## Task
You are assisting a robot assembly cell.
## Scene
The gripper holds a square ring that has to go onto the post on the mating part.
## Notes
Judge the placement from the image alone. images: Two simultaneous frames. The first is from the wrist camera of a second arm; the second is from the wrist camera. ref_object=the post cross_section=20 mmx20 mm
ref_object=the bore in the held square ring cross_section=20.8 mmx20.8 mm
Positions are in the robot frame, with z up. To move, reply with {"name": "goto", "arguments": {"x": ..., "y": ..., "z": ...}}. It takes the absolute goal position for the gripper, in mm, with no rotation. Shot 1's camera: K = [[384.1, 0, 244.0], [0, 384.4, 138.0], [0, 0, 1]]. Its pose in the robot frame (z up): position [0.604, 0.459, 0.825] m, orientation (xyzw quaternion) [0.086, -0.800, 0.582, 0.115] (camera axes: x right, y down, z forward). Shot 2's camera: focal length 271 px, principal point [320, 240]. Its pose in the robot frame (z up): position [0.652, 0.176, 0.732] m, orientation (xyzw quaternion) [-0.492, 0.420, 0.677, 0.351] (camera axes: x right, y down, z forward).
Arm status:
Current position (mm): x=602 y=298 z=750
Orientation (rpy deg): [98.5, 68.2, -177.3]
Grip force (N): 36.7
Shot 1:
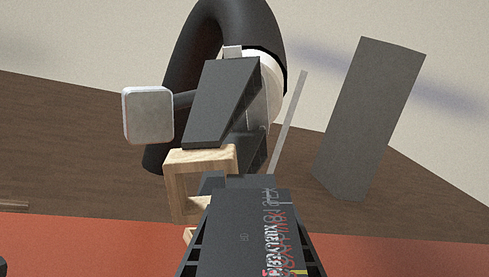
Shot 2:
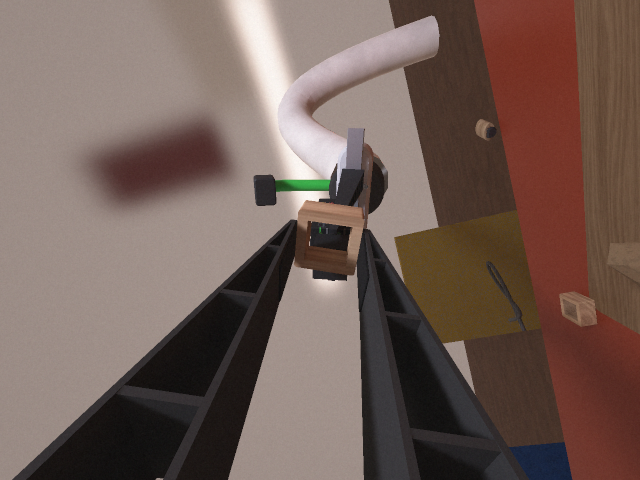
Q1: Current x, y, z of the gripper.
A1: x=602 y=298 z=750
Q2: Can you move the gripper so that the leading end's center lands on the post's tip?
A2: {"name": "goto", "arguments": {"x": 582, "y": 299, "z": 755}}
